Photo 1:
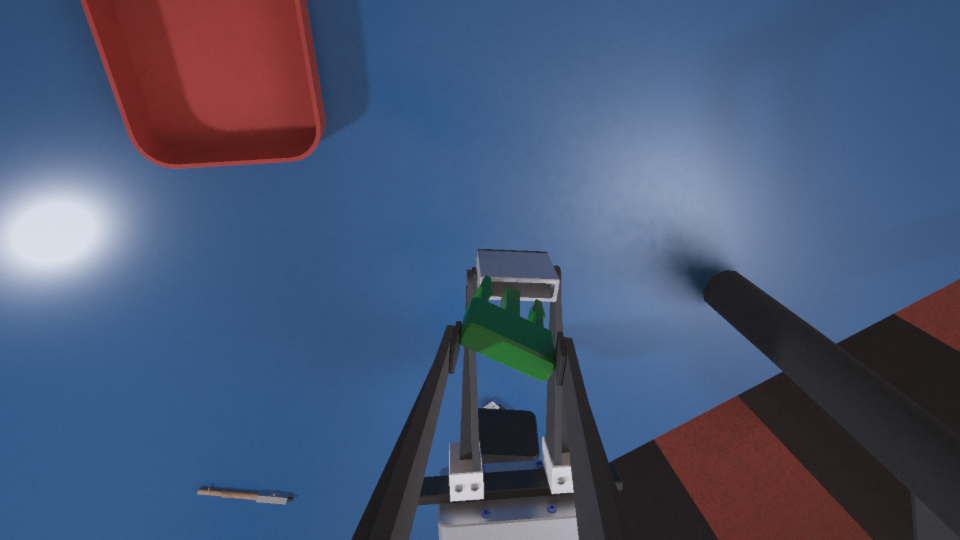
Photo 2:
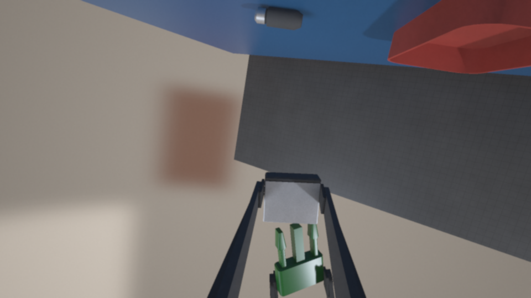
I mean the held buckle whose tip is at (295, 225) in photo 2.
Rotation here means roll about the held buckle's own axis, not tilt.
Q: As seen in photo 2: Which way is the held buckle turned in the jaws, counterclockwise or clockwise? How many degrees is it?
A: Counterclockwise, 21°
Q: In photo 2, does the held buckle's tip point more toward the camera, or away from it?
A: Toward
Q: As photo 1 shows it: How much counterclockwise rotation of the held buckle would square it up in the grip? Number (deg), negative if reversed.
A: +21
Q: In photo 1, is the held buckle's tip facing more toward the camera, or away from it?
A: Away
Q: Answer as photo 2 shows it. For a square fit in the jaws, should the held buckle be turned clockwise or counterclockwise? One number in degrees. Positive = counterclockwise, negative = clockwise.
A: -21
